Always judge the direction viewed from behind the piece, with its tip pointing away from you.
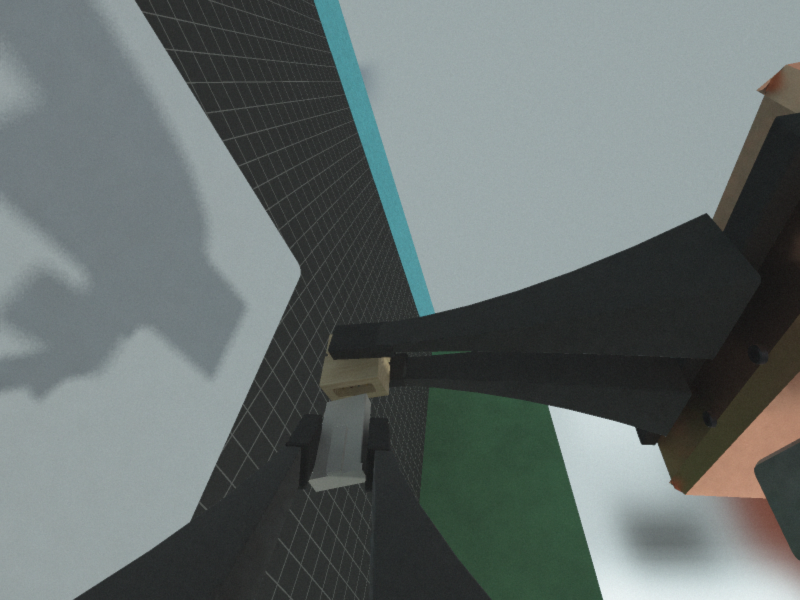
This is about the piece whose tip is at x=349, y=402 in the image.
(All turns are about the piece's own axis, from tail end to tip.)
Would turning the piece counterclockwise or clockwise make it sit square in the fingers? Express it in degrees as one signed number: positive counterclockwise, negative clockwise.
-22

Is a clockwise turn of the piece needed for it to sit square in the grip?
yes

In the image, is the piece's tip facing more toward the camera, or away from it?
away
